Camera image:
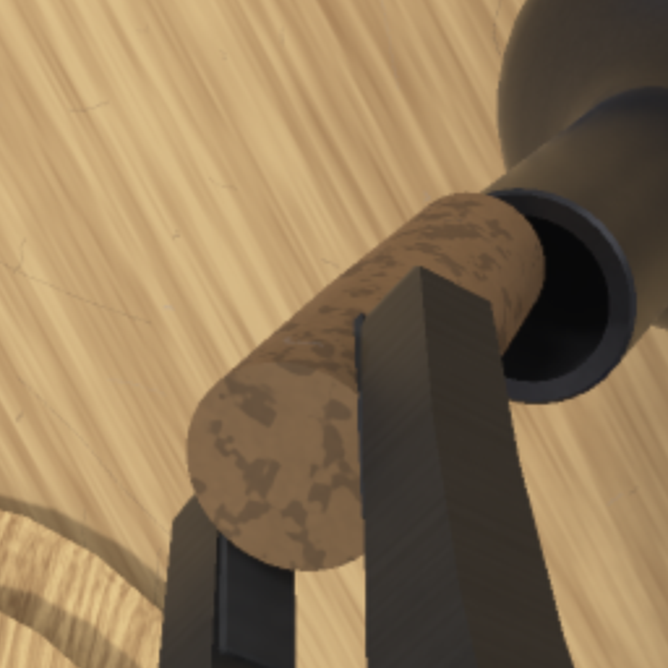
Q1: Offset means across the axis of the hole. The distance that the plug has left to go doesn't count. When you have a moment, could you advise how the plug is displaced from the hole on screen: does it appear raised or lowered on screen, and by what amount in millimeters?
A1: Raised, 3.1 mm
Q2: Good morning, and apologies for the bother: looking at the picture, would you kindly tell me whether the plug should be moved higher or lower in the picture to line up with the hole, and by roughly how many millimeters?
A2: Lower, by 3.1 mm
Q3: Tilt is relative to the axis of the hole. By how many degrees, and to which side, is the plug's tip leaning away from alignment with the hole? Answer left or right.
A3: 3 degrees, left
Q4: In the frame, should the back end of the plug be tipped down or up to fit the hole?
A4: up
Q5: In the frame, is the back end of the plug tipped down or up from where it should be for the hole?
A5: down
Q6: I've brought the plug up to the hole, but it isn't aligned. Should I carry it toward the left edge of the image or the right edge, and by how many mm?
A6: The right edge, 4.0 mm
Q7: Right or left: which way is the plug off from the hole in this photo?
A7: It's off to the left.
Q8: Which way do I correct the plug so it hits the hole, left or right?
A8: right
